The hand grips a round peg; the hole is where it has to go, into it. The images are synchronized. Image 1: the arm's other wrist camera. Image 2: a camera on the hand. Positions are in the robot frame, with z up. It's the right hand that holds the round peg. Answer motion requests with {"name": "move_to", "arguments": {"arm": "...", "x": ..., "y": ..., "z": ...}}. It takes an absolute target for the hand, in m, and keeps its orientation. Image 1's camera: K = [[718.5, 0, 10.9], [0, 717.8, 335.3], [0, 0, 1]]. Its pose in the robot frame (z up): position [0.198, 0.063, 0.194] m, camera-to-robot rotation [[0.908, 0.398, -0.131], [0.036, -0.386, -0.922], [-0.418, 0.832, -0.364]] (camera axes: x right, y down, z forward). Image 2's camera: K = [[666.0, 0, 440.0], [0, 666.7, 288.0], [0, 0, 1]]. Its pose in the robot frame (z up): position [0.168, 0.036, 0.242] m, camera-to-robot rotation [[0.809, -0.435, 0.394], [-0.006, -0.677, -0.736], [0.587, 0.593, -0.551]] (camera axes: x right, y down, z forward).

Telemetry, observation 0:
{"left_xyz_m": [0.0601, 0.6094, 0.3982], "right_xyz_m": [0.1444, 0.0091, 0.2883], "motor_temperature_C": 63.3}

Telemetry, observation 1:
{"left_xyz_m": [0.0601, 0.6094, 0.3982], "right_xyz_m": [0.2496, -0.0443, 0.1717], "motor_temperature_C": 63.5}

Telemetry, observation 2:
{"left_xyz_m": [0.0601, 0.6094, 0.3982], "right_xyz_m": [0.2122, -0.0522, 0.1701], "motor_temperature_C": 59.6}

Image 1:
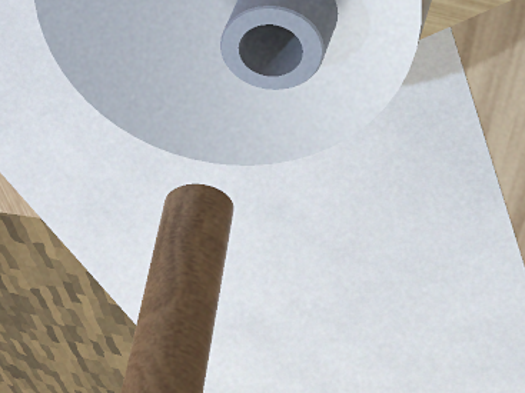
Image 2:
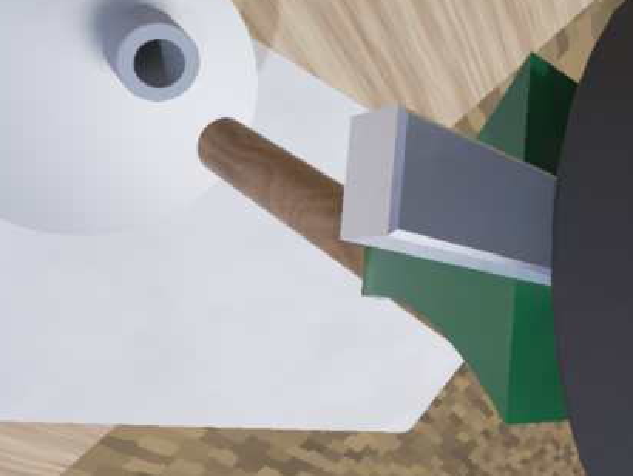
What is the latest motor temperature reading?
59.6 C
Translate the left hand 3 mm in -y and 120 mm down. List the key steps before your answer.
Now at [0.0601, 0.6094, 0.3982]
Move by [0.0000, -0.0030, -0.1200]
x: 0.0601 + 0.0000 = 0.0601
y: 0.6094 - 0.0030 = 0.6064
z: 0.3982 - 0.1200 = 0.2782
Answer: {"name": "move_to", "arguments": {"arm": "left", "x": 0.0601, "y": 0.6064, "z": 0.2782}}
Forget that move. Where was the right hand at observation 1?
[0.2496, -0.0443, 0.1717]
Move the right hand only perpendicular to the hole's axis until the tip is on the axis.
{"name": "move_to", "arguments": {"arm": "right", "x": 0.2133, "y": -0.0517, "z": 0.1701}}
